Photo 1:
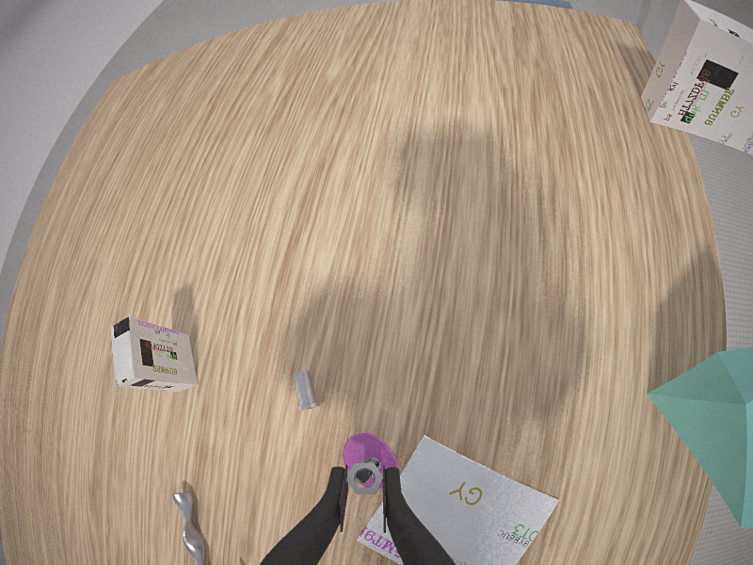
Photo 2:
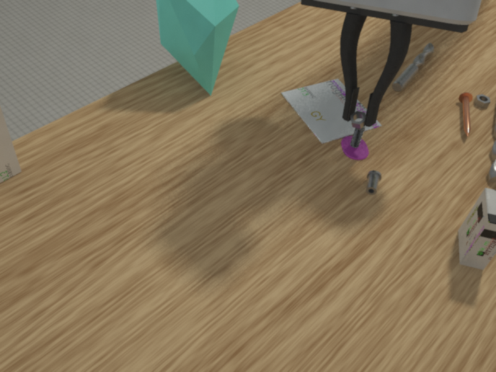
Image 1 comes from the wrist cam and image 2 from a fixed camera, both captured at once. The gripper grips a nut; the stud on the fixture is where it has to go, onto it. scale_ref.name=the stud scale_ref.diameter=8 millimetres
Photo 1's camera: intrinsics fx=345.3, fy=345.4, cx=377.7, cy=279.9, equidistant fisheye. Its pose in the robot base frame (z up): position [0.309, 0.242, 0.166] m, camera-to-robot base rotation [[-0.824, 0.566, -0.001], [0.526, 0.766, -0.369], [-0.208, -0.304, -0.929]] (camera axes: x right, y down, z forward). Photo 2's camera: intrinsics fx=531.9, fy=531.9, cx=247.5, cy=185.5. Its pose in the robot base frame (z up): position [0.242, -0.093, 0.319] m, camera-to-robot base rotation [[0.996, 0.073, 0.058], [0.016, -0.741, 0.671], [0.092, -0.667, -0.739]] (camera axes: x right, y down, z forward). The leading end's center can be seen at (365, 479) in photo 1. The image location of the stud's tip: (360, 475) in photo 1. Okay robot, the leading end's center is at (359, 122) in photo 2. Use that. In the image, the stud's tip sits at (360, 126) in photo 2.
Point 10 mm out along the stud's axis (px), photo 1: (354, 481)
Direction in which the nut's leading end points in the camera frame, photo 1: [0.00, 0.63, 0.78]
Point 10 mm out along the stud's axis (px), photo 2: (363, 118)
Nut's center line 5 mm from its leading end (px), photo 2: (358, 118)
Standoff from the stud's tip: 3 mm
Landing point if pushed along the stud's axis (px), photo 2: (358, 124)
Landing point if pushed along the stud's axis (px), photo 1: (367, 478)

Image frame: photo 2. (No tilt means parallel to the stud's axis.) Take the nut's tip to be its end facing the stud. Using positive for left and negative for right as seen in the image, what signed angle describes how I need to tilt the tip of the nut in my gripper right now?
16°

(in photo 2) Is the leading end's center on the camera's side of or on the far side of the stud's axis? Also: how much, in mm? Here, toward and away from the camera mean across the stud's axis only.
Far side, 2 mm

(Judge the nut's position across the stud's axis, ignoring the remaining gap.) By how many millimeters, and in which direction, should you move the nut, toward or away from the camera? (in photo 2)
2 mm toward the camera

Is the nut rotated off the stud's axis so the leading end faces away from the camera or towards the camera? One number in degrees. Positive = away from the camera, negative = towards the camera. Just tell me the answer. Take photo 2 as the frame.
18

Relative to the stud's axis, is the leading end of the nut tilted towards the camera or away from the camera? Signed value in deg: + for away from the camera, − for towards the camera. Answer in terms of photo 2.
18

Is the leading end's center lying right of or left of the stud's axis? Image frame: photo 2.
Left

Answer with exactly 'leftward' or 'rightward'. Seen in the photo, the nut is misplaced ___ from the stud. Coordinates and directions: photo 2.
leftward
